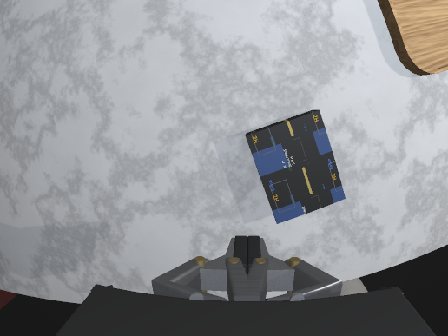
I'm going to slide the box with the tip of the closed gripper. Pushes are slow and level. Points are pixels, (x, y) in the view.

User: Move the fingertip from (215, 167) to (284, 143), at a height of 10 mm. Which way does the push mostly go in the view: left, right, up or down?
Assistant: right

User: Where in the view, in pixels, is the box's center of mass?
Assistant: (295, 166)

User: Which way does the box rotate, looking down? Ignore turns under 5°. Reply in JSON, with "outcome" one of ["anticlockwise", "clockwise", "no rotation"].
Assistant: {"outcome": "clockwise"}
